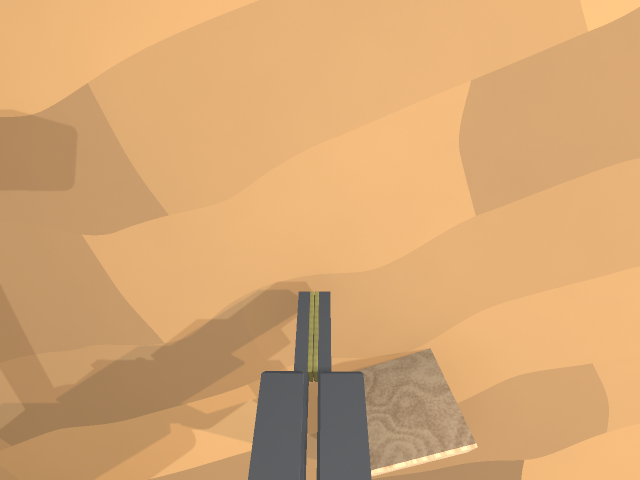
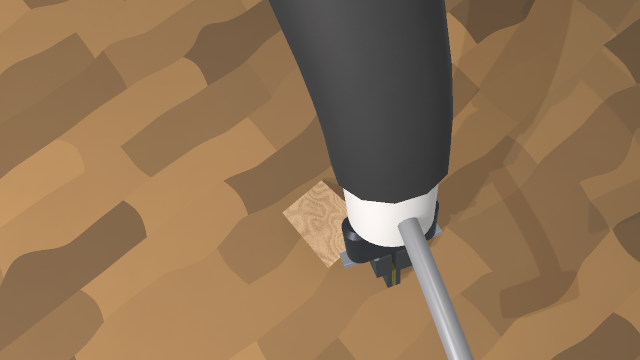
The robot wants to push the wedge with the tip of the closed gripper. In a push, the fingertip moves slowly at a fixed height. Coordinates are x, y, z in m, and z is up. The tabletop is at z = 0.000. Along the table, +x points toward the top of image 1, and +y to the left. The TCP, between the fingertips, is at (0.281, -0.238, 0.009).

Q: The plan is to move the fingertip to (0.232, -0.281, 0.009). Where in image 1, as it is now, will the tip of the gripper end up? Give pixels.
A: (403, 388)

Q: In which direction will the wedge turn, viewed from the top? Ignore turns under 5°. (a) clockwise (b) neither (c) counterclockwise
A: a
